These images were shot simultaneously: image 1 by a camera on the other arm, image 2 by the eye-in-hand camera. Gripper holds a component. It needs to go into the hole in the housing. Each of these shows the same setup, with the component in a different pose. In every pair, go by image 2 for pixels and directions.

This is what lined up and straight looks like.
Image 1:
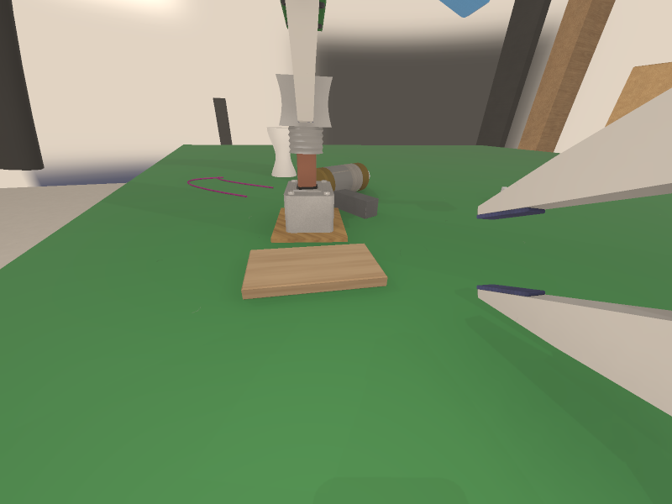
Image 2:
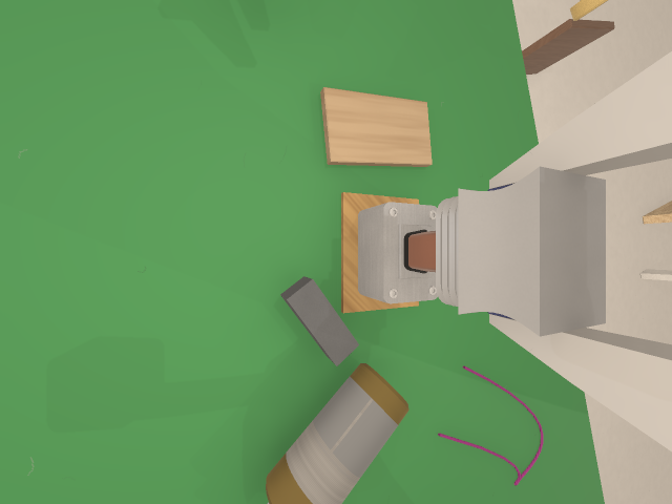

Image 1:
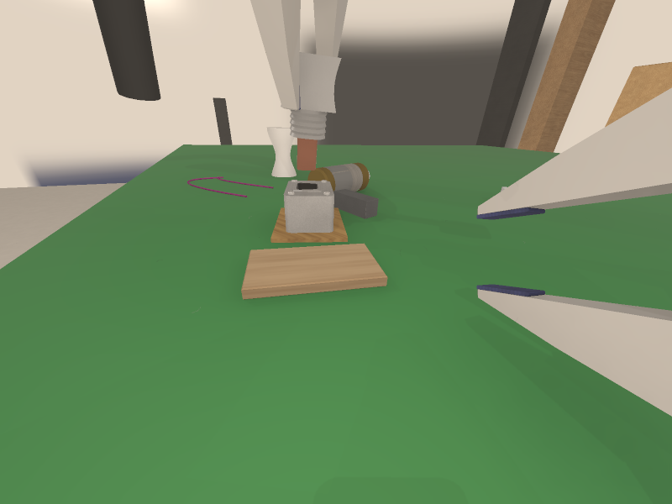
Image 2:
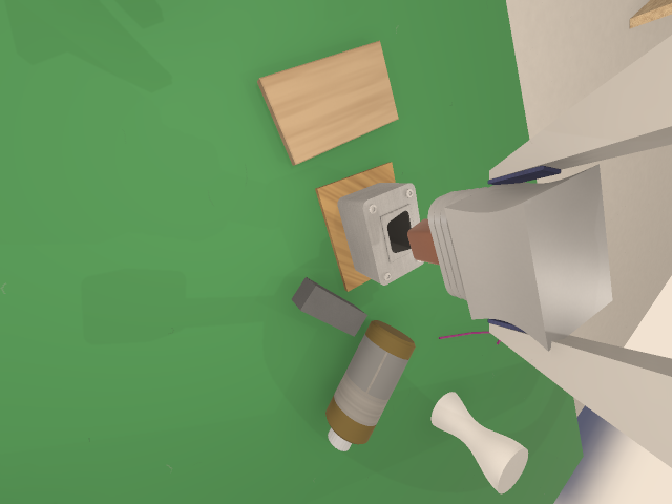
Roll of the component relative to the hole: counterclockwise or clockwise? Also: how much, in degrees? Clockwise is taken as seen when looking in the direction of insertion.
0°
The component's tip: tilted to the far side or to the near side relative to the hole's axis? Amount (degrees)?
8° to the far side
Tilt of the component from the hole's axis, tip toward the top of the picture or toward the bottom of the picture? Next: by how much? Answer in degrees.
6° down

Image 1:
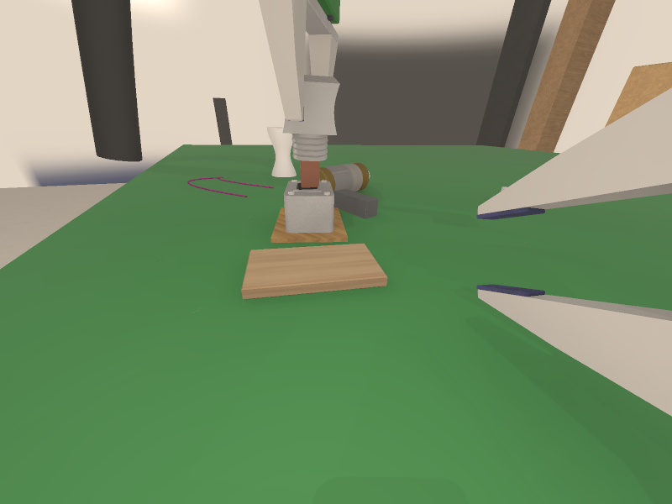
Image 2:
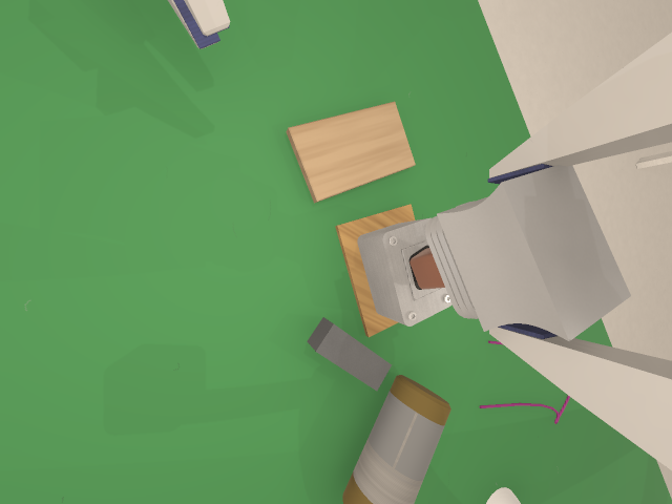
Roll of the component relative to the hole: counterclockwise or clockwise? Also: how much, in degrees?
0°
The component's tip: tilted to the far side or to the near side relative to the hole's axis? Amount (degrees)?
5° to the far side
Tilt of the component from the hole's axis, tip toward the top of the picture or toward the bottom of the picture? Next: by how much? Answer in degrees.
10° down

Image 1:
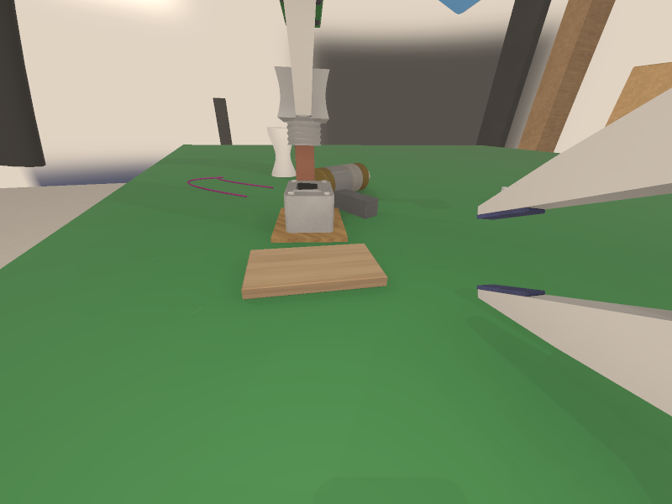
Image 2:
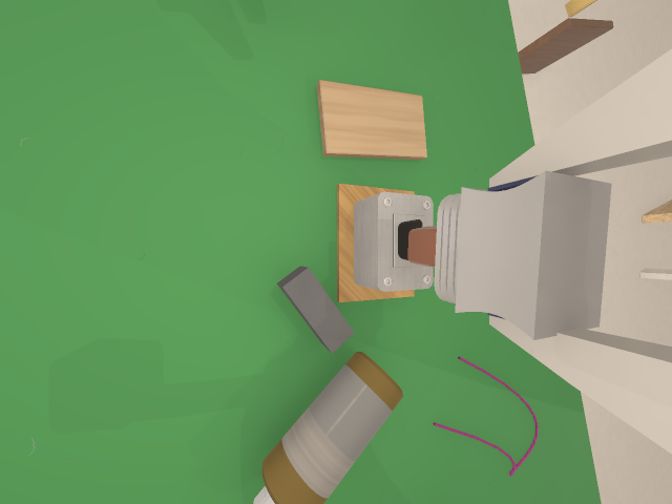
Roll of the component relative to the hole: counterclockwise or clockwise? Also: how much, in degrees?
0°
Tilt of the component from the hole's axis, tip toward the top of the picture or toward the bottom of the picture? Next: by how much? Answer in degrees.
4° up

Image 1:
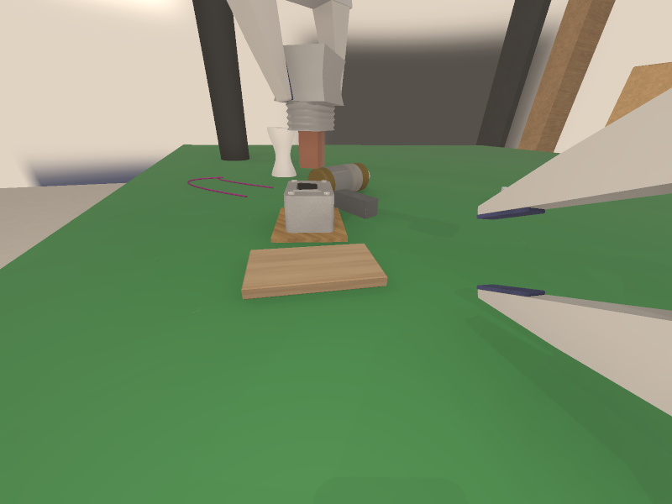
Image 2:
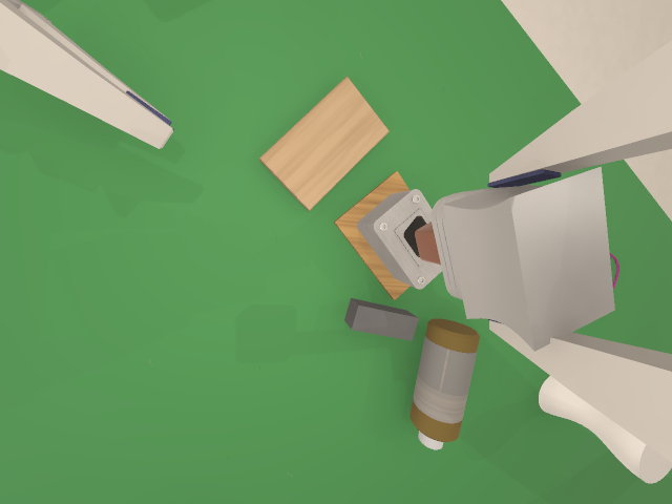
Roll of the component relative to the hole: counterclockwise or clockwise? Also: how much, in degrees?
22° clockwise
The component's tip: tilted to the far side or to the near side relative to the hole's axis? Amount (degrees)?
0°
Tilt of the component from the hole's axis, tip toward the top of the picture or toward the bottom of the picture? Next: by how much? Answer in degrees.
0°

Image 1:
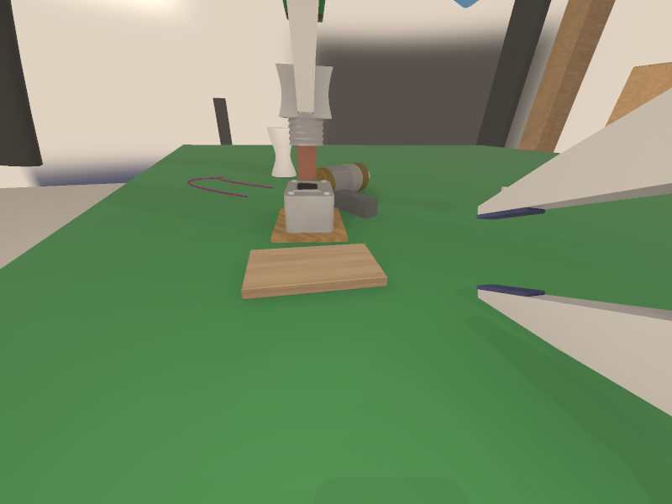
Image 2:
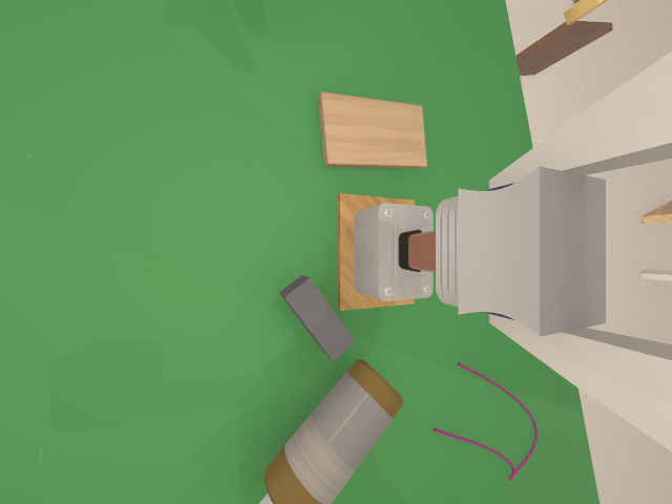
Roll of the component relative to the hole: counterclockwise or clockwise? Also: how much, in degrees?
0°
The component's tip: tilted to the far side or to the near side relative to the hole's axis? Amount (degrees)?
0°
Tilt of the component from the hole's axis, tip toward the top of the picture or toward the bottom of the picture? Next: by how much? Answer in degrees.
0°
